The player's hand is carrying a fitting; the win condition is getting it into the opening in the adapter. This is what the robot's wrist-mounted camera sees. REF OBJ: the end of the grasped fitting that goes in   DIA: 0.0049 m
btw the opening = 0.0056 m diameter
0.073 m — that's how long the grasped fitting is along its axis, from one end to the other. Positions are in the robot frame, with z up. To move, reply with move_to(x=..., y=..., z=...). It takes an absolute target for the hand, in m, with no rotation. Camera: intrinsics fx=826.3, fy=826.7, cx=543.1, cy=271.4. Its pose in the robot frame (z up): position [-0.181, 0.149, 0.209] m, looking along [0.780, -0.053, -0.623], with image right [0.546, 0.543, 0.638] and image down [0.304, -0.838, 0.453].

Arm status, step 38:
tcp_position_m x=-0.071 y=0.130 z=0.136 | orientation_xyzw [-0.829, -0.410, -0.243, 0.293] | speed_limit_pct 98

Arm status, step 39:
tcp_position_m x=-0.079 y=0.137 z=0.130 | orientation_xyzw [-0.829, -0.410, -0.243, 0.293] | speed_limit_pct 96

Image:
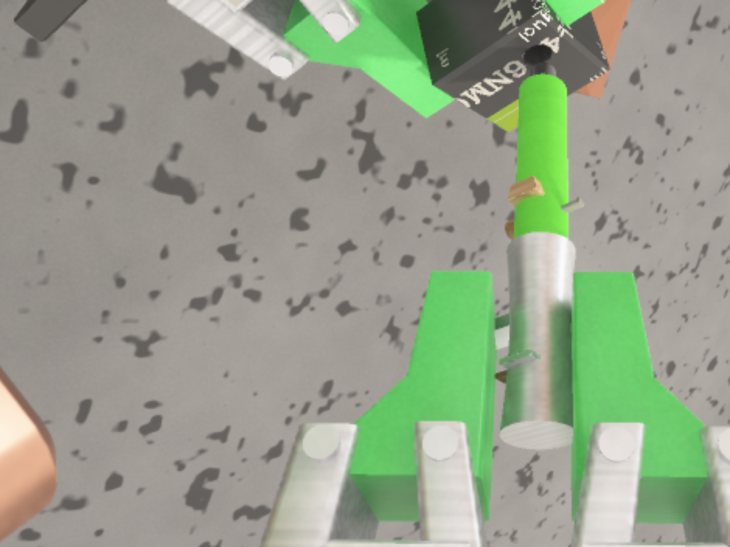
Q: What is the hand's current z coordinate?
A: 0.130
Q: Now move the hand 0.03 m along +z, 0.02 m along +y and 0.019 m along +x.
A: move_to(x=-0.060, y=0.157, z=0.160)
